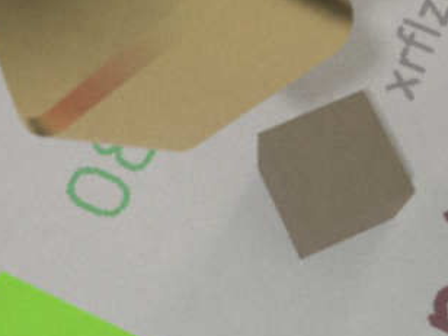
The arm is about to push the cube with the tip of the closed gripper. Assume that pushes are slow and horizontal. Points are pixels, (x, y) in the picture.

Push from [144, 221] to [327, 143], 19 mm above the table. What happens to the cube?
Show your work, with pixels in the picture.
In the picture, it goes mostly right.
The center of mass is at [330, 179]. Projected to the push's height, it's at [331, 173].
The push's line passes above the center of mass.
Pushing right, above the center of mass, turns it clockwise.
Answer: It slides, and turns clockwise by about 30° (seen from above).
